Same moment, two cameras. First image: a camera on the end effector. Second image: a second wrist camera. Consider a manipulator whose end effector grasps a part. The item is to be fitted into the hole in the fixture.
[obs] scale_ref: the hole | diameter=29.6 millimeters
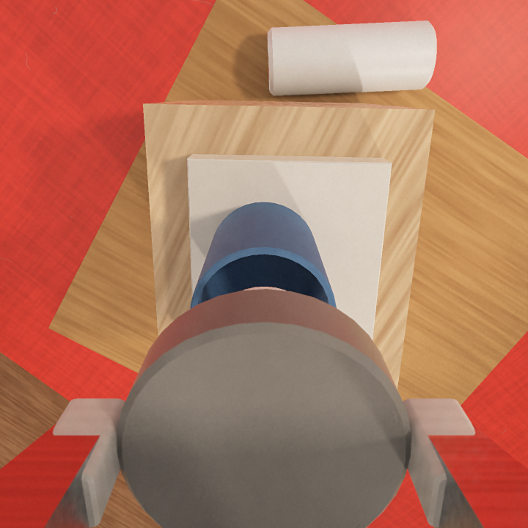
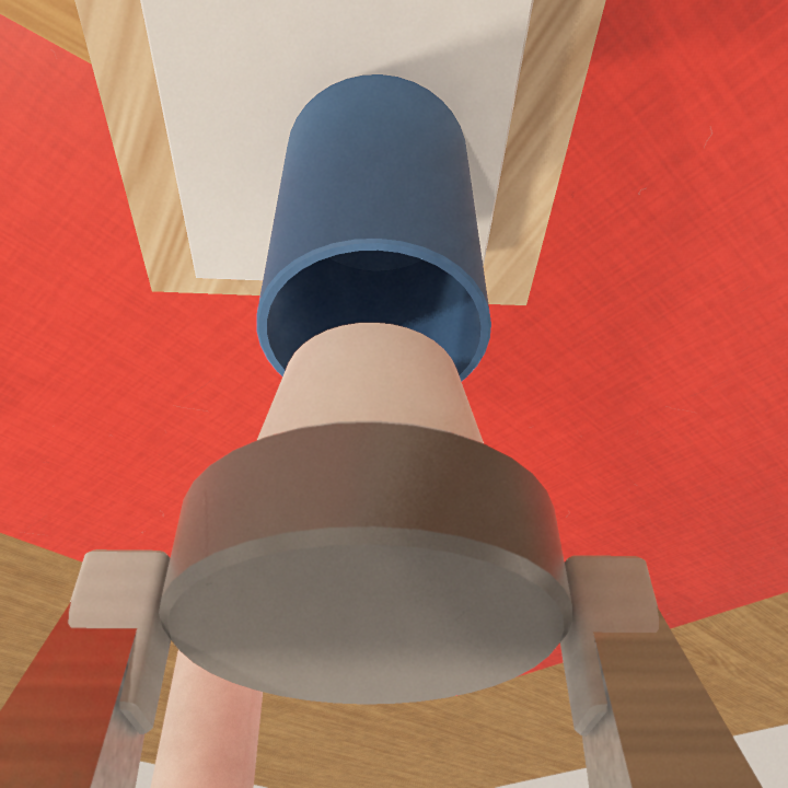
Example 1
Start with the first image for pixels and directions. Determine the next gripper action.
It's lined up and straight, so guide it straight in.

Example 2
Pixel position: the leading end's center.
x=264, y=337

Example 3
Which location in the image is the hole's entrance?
x=263, y=317

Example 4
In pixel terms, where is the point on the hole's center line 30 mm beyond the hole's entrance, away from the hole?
x=263, y=400

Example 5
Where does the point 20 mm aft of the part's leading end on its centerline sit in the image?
x=264, y=397

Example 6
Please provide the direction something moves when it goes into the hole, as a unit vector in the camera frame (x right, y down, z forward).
[0.00, -0.34, 0.94]

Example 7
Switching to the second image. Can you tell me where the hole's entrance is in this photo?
x=374, y=336

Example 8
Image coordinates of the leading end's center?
x=371, y=386

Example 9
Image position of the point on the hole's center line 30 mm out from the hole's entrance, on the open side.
x=370, y=526

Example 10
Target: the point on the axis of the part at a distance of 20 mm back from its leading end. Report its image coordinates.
x=369, y=519

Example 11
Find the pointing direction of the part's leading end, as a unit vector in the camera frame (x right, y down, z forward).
[-0.01, -0.75, 0.66]

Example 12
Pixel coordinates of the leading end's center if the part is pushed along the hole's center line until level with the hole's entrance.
x=372, y=336

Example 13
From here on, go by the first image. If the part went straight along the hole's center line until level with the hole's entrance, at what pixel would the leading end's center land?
x=264, y=317
